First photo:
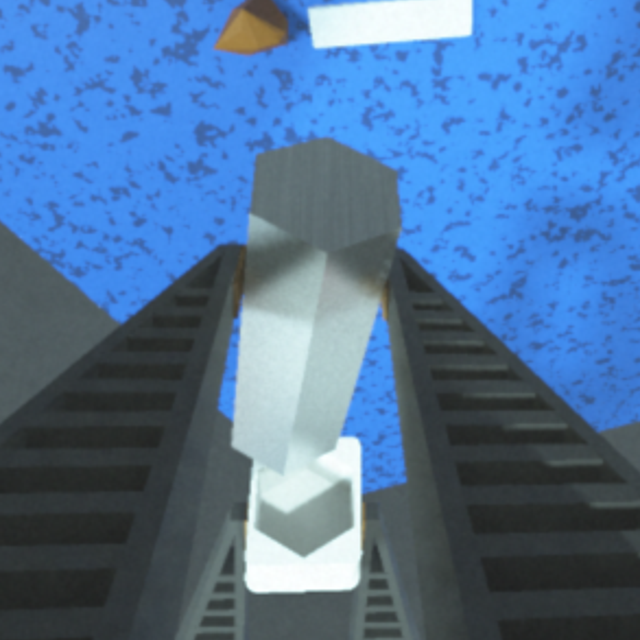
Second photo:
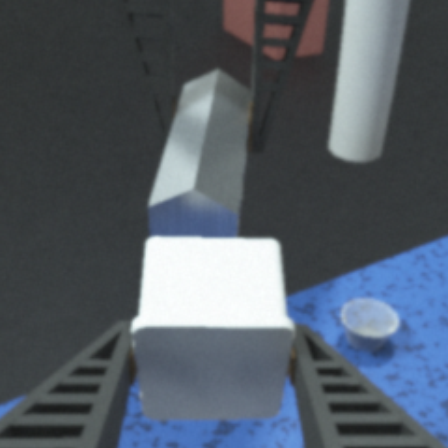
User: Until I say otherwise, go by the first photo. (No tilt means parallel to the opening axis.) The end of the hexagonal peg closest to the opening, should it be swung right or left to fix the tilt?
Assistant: It should be swung right.

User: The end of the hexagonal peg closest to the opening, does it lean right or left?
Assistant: It leans left.

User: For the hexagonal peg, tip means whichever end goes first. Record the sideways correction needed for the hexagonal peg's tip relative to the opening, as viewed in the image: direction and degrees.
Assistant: Right, 6°

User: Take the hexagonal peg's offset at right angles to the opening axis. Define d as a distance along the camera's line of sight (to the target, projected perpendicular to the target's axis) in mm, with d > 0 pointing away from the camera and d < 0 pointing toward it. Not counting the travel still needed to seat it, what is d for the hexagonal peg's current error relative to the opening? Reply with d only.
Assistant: 11.6

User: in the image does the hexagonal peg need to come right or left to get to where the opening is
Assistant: right

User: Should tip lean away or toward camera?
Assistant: away

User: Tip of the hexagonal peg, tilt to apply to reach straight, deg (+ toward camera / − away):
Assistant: -6°

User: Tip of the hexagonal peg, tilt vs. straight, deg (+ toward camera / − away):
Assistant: 6°
